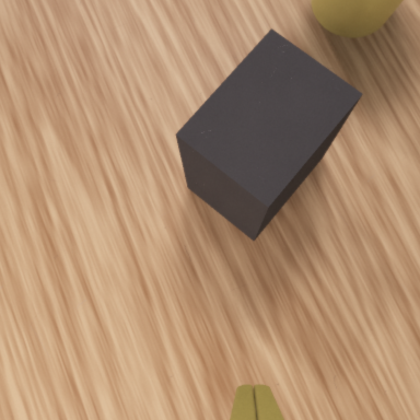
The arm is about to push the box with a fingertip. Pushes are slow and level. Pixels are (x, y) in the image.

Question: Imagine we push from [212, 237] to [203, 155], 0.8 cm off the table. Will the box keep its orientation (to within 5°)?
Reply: No
